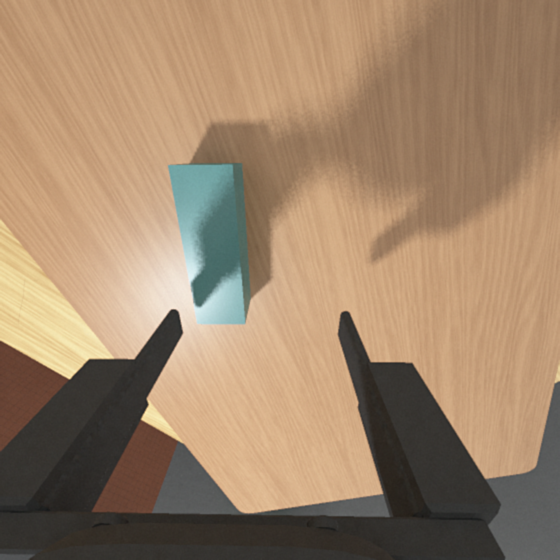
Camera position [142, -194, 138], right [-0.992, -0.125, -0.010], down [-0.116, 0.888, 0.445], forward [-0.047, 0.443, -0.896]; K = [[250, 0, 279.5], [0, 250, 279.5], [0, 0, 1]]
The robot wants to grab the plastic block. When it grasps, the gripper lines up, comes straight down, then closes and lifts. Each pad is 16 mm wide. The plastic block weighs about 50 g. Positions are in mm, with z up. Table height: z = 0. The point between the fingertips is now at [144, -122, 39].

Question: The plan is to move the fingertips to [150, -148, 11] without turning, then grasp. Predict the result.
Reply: It's held firmly, and lifts cleanly.

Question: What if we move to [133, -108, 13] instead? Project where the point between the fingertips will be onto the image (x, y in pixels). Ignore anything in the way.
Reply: [279, 317]
